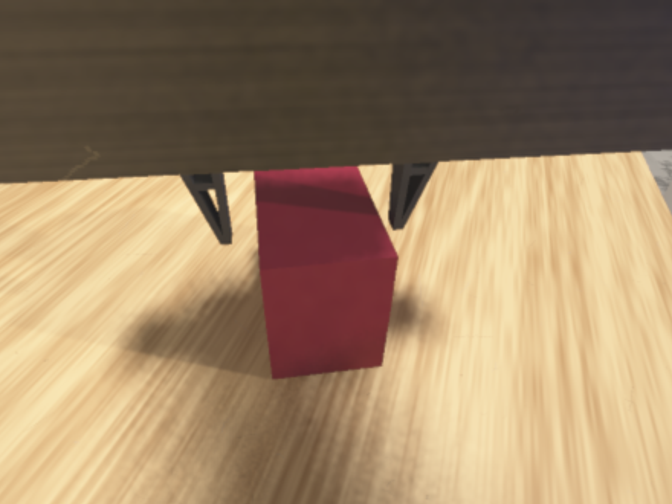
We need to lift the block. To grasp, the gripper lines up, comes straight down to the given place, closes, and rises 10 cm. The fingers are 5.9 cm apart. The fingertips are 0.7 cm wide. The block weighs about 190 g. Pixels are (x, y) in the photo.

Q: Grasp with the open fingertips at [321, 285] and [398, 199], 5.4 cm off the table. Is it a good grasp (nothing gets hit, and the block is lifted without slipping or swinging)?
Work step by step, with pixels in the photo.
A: Way in: clear.
The fingers overlap it by 0.4 cm from their tips.
They meet a corner or a slope.
That's too steep for friction to hold.
Answer: No.
